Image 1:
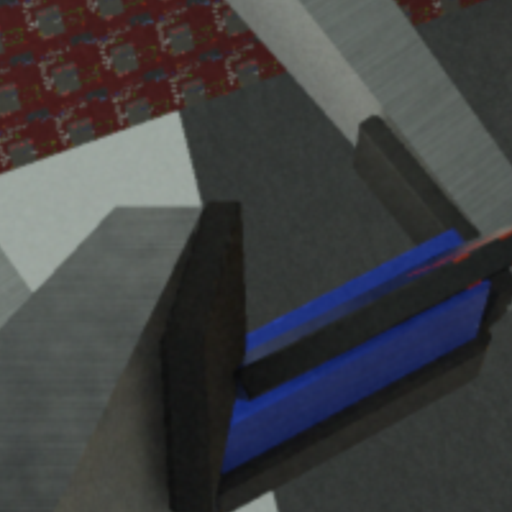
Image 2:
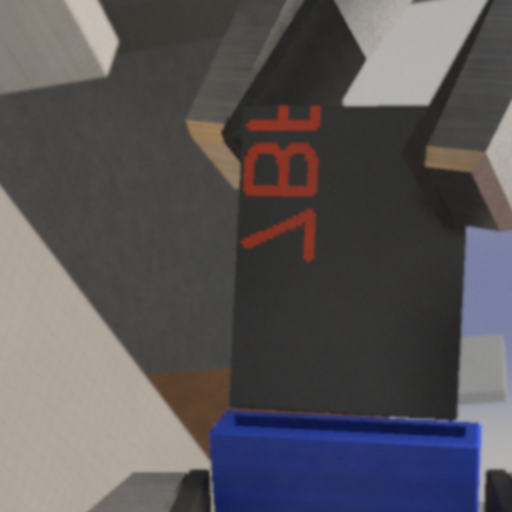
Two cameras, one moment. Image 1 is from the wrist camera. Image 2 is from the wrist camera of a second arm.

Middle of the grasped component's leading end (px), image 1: (335, 320)
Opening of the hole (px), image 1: (332, 328)
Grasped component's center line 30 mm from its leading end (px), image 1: (406, 301)
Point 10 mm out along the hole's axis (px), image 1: (333, 288)
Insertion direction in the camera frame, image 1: [-0.02, 0.47, 0.88]
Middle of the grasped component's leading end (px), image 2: (342, 413)
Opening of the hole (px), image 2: (345, 425)
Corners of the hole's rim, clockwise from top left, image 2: (234, 414), (466, 426), (465, 437), (226, 425)
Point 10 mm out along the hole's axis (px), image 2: (344, 334)
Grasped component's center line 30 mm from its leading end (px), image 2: (355, 126)
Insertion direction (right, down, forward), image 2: [0.01, 0.95, 0.32]
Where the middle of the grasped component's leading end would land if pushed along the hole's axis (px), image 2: (342, 426)
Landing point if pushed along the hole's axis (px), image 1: (335, 325)
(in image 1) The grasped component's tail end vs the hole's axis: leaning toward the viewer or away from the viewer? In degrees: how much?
Toward, 16 deg
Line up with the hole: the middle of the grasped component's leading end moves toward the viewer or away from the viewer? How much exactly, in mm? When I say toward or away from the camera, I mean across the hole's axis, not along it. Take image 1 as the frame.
Toward, 0.3 mm
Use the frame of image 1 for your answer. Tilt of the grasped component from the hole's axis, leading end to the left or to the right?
Left
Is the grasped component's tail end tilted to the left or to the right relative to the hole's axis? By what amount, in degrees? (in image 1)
Right, 9 deg
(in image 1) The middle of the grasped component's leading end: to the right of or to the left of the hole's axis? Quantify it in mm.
Right, 0.2 mm
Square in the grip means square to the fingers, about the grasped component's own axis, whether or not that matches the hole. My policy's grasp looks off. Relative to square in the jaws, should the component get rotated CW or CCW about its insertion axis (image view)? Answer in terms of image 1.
CW
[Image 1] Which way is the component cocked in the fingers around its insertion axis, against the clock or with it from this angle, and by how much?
Against the clock, 27°
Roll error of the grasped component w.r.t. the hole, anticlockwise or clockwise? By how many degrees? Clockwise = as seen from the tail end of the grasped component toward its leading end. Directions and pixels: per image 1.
Clockwise, 1 deg
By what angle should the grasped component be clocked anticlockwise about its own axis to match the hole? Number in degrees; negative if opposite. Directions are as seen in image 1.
1
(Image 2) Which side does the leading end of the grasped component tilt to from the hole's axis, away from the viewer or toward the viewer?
Toward
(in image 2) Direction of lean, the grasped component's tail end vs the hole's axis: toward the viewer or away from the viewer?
Away
